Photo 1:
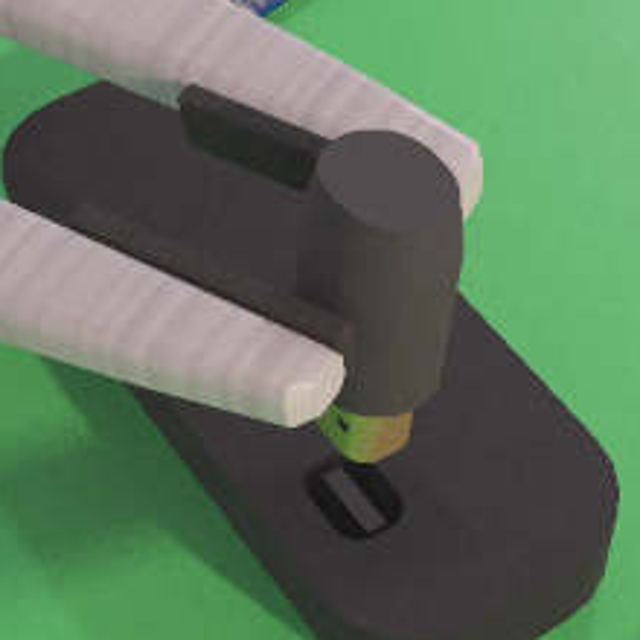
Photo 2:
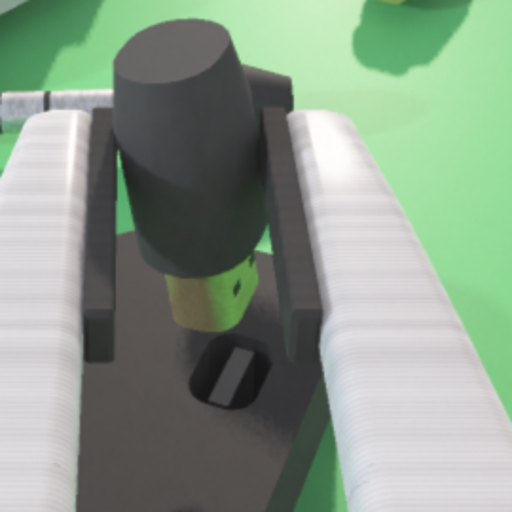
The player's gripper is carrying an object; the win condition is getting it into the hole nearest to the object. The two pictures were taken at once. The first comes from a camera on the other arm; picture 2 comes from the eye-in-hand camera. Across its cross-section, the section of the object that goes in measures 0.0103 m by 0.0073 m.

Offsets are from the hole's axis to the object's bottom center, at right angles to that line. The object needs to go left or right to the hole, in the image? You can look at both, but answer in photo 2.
Right
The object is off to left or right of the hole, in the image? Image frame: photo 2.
Left
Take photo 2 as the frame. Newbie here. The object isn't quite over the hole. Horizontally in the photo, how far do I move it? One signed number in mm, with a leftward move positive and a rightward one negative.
-1.4 mm
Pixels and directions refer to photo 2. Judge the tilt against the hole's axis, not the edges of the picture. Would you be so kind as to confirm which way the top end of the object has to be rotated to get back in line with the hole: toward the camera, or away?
Toward
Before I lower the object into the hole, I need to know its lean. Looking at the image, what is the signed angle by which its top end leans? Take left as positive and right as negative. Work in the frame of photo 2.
7°
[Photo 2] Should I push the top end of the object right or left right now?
Right
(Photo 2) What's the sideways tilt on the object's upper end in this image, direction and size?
Left, 7°
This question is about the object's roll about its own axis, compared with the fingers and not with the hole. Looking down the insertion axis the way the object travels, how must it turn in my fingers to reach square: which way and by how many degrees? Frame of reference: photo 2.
Counterclockwise, 24 degrees
